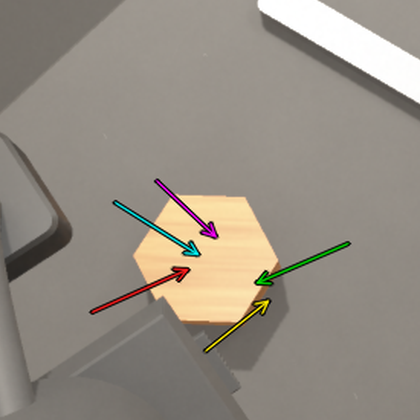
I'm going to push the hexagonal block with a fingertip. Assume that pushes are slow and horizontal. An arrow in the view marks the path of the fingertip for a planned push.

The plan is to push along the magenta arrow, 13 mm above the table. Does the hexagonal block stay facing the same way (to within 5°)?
No
